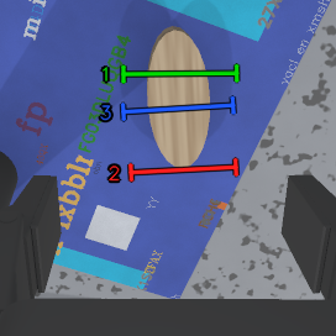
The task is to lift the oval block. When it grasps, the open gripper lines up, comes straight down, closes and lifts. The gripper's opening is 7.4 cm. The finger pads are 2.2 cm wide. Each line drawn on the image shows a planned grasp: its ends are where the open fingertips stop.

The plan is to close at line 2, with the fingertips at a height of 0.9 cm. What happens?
It slips out as the fingers close.
